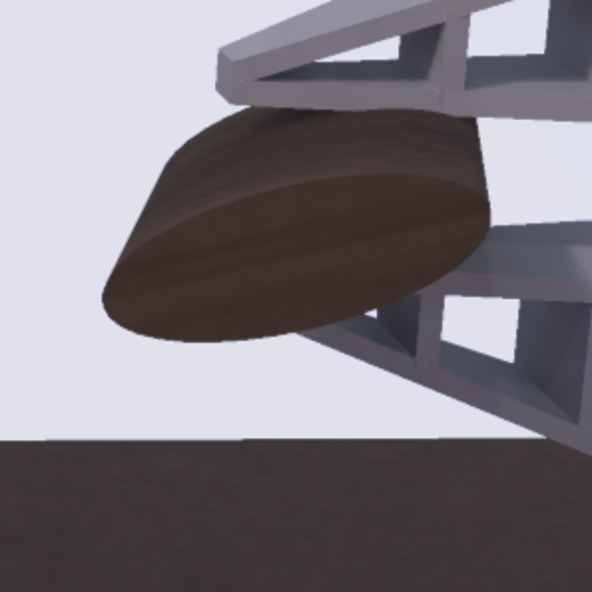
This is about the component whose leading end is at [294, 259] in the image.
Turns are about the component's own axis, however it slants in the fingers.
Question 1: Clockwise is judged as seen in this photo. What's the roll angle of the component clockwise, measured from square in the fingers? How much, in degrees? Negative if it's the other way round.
-18

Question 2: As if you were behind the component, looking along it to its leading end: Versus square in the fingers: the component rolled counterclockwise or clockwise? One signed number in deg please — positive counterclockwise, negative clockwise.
-18

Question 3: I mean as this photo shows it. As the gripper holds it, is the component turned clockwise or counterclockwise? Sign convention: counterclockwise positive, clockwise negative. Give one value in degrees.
18
